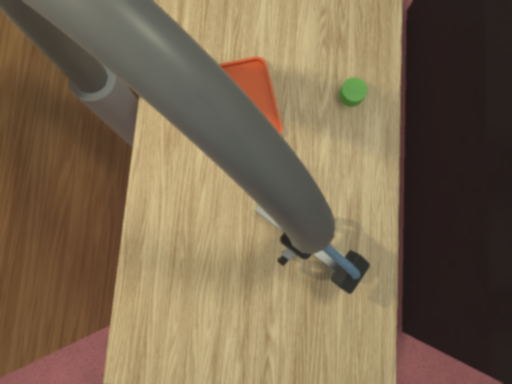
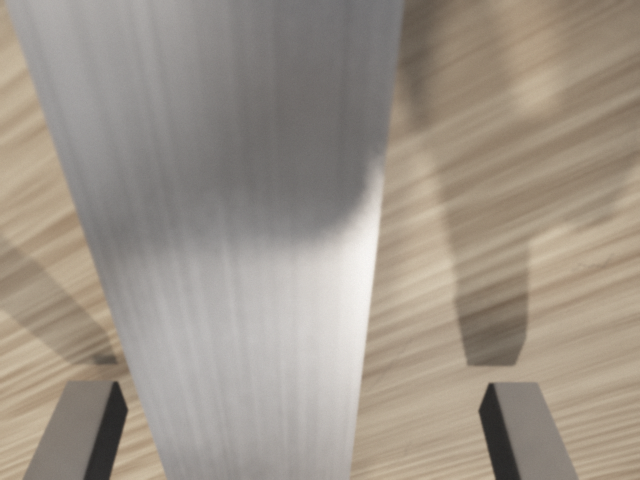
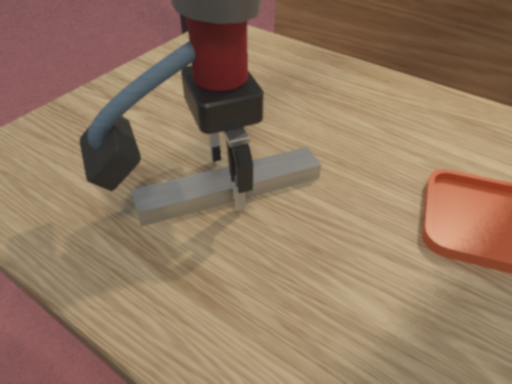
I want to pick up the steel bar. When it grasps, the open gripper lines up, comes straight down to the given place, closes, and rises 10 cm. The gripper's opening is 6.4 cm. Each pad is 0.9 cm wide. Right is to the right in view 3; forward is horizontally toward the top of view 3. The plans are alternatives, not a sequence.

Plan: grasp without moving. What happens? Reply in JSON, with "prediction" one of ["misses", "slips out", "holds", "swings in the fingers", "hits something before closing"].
{"prediction": "holds"}

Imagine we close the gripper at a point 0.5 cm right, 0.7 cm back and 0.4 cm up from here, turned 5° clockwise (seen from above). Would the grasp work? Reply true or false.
true

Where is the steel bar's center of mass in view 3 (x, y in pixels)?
(229, 184)

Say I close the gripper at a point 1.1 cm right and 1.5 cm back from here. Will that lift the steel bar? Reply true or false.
true

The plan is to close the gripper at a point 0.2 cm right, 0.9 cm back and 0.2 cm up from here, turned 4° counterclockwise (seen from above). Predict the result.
It's held firmly, and lifts cleanly.

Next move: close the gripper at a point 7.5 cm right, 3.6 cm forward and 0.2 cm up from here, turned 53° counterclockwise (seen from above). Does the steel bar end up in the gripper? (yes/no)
no

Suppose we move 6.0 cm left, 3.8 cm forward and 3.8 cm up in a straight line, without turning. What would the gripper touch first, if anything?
The steel bar

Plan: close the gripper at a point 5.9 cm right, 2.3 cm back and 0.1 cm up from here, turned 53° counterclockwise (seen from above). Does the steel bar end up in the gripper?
No.

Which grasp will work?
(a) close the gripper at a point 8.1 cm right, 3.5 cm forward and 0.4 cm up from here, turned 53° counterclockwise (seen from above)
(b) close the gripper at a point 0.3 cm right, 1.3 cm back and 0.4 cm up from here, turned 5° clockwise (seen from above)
(b)

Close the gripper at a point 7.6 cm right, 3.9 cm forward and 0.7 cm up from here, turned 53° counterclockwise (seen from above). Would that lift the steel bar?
No.

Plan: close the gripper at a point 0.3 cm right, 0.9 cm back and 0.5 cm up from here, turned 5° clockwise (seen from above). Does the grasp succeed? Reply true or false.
true
